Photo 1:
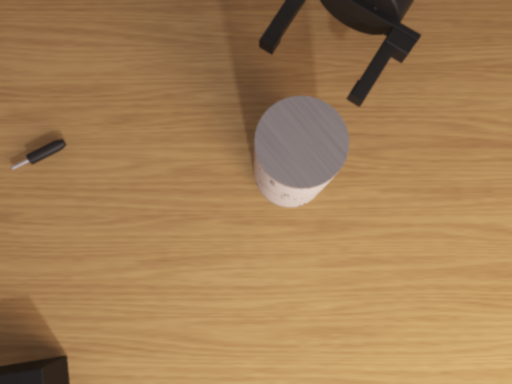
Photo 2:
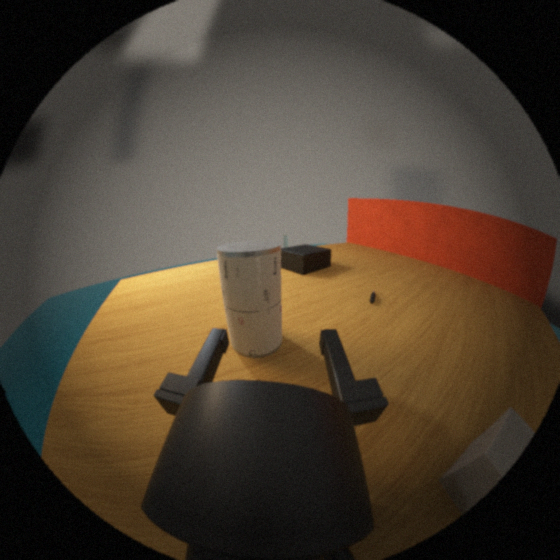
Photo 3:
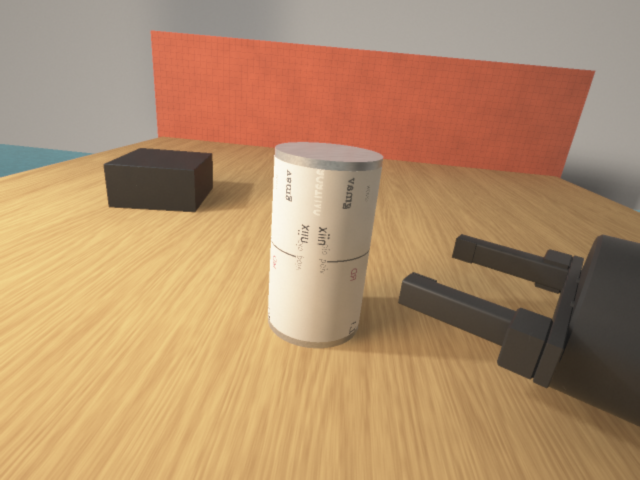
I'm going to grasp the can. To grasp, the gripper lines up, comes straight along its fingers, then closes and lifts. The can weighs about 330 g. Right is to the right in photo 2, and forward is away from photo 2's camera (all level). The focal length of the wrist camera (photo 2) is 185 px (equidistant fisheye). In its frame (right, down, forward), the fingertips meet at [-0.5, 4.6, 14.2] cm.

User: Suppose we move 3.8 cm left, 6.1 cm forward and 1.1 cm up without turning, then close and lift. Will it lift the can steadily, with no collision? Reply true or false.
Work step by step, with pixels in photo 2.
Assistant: Open fingertips: [207, 293] and [273, 293]
Their height above the table: 7.2 cm
Way in: a finger hits the can at [273, 291].
Answer: false

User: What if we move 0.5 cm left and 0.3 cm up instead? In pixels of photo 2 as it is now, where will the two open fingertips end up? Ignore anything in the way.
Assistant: [222, 332] and [314, 333]

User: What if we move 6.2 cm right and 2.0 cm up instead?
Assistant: [305, 314] and [391, 310]
